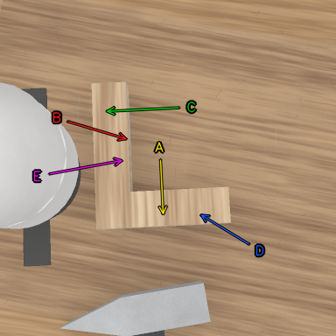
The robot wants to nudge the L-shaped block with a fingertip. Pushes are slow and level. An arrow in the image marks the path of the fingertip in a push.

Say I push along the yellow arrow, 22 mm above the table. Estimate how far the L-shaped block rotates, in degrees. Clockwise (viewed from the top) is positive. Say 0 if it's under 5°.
11
